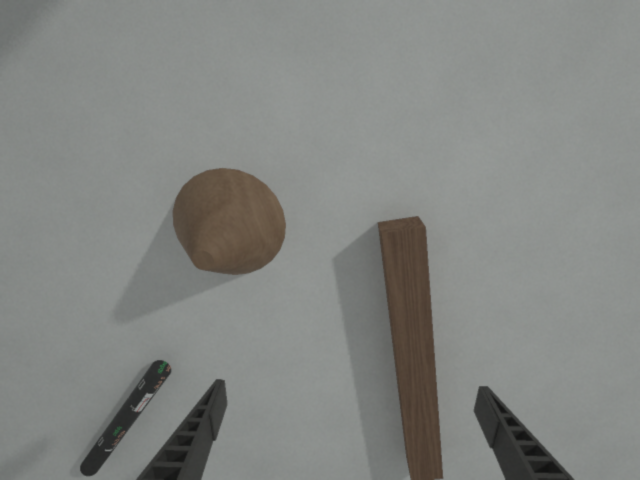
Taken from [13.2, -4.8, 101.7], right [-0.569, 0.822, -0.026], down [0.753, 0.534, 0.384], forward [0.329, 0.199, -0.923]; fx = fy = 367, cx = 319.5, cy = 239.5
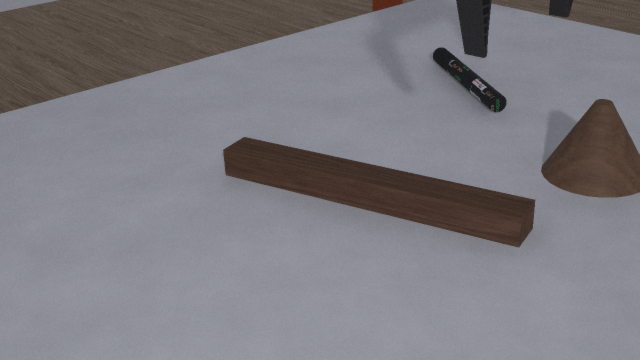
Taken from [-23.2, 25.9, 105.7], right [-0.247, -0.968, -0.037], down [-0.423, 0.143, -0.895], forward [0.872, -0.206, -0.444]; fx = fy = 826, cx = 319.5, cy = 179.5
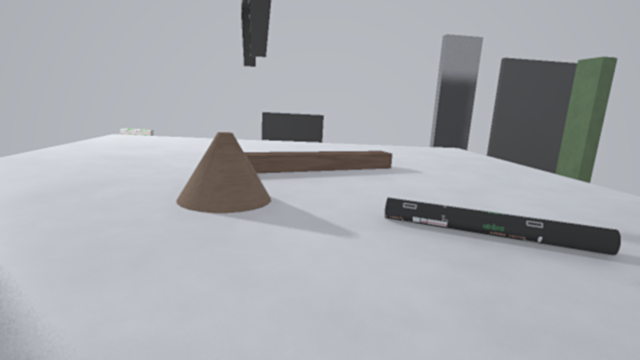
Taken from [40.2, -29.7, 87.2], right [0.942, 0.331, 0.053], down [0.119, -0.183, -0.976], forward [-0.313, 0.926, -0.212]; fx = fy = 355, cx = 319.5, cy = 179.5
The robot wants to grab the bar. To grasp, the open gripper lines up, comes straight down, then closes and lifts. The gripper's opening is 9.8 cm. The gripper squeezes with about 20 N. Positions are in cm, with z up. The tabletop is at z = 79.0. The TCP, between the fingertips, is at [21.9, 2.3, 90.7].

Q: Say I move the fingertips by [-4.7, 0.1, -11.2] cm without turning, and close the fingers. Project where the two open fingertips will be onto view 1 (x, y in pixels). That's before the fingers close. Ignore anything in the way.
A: [309, 212] and [464, 214]

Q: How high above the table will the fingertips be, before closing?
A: 0.5 cm

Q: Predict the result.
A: It slips out as the fingers close.

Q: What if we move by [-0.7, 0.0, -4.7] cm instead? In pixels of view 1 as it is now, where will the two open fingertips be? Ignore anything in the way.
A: [257, 313] and [451, 317]

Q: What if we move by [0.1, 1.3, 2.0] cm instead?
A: [240, 454] and [520, 462]

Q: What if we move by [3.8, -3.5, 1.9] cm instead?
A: [79, 451] and [348, 459]

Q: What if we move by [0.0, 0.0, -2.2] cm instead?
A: [238, 355] and [458, 360]

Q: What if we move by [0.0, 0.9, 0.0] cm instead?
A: [245, 401] and [491, 408]

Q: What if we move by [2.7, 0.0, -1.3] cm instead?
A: [205, 406] and [422, 412]
